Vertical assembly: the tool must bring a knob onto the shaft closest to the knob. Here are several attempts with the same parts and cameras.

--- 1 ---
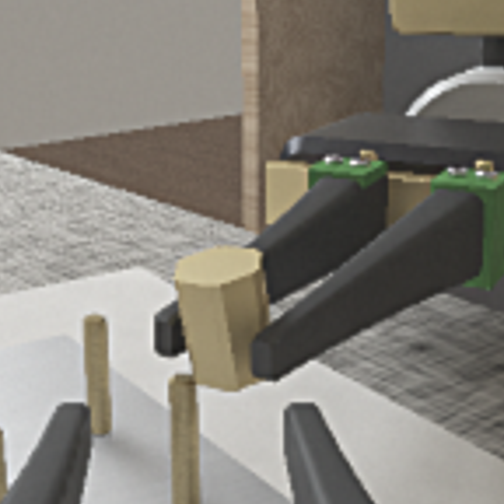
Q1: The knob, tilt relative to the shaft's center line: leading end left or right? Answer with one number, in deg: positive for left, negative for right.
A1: -8.1
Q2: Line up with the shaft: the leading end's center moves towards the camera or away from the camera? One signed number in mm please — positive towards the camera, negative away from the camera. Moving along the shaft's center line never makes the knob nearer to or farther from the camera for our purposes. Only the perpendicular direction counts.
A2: -1
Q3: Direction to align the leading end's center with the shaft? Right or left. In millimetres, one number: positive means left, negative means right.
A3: 11
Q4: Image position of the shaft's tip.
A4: (182, 376)

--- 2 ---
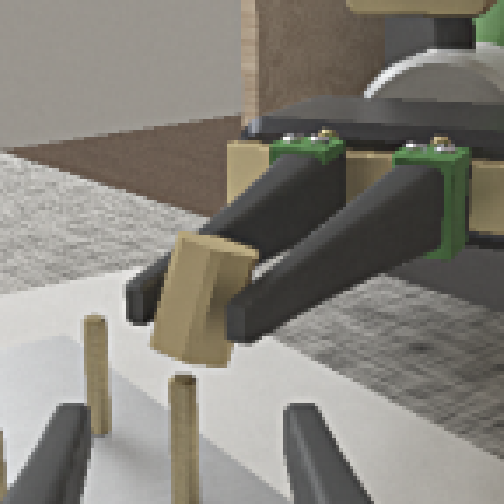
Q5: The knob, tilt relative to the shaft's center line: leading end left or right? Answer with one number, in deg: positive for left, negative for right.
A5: 16.1
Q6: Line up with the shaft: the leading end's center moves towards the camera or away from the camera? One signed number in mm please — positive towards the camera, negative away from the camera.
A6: 2
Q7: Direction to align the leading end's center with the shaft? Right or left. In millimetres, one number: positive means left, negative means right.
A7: 1
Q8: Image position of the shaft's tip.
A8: (182, 376)

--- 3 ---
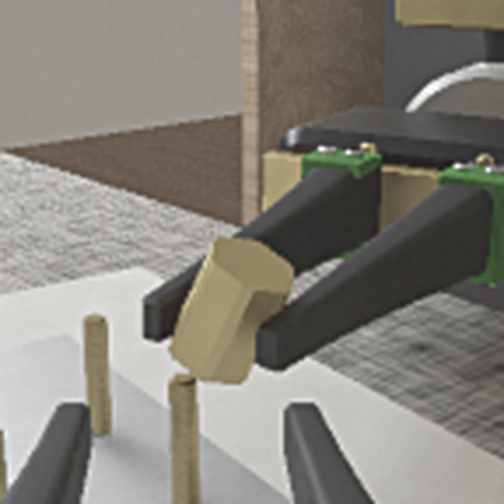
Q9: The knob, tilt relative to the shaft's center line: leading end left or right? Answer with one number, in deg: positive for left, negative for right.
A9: 22.0
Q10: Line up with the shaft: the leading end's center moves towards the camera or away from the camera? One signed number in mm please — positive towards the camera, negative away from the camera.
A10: -3
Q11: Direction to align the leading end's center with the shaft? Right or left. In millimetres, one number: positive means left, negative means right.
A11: 5
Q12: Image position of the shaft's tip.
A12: (182, 376)

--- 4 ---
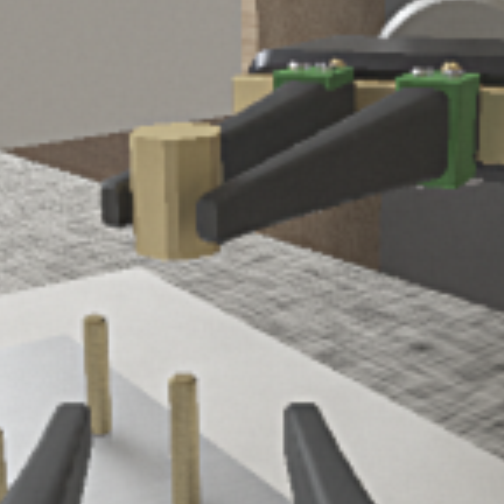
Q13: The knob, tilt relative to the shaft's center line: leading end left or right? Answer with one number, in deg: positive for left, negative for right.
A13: 0.0
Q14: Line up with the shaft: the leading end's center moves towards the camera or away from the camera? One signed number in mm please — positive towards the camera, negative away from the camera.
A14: 0
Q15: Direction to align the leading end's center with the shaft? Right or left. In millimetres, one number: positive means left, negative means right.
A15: 0
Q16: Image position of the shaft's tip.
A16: (182, 376)

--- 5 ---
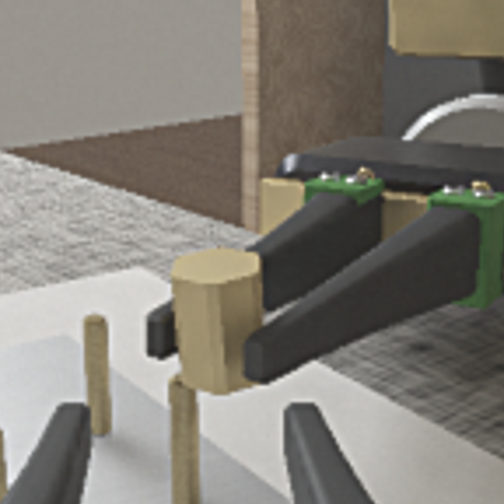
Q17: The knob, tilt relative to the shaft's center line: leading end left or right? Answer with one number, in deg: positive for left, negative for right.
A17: -3.6
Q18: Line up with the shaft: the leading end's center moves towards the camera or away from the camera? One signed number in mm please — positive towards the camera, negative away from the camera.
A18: -4
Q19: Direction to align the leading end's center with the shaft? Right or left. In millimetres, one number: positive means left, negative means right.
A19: 8
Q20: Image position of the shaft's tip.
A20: (182, 376)

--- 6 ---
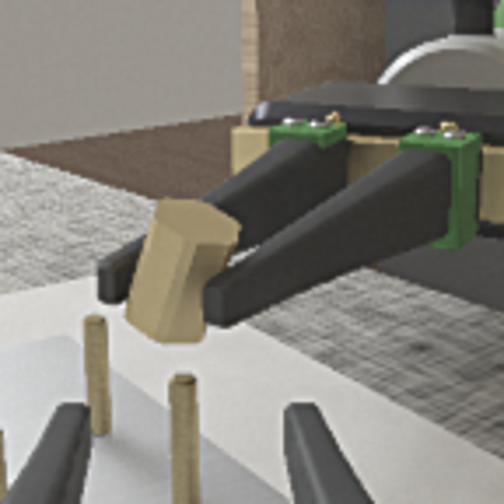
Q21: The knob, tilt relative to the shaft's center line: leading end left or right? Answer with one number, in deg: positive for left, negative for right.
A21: 16.9
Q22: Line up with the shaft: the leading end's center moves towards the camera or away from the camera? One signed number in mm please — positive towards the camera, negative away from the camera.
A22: 0
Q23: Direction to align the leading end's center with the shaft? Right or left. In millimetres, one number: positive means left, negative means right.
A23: -3
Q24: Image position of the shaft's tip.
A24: (182, 376)
